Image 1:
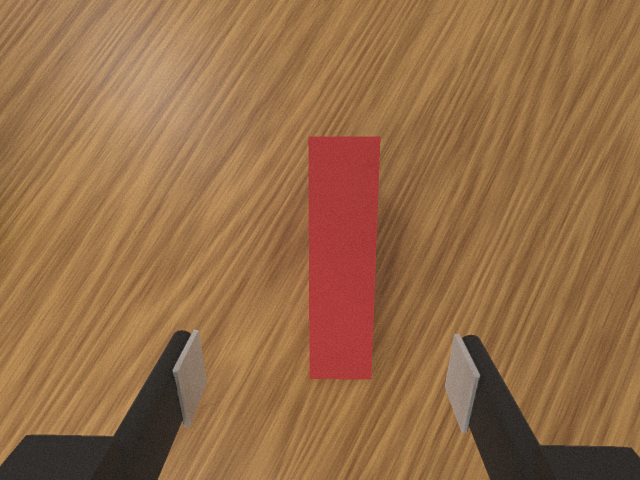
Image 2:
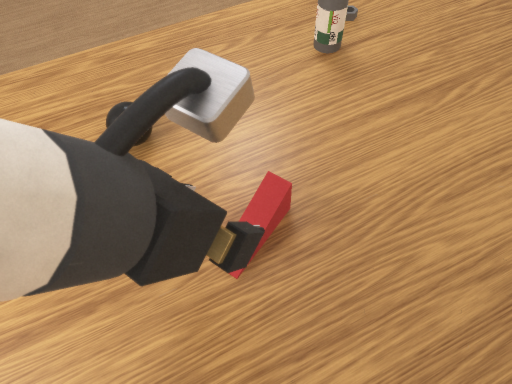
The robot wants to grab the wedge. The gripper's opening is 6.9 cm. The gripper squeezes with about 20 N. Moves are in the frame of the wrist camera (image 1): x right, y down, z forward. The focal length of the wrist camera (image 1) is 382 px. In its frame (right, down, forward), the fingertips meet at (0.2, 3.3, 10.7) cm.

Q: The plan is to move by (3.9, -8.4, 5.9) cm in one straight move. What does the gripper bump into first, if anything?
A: The wedge
